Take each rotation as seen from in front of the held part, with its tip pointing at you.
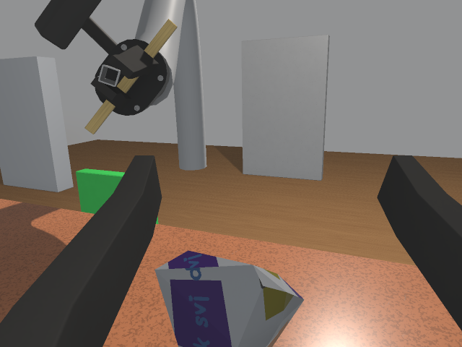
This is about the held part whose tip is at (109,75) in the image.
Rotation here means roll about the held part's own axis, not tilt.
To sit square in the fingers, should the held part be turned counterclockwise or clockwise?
clockwise
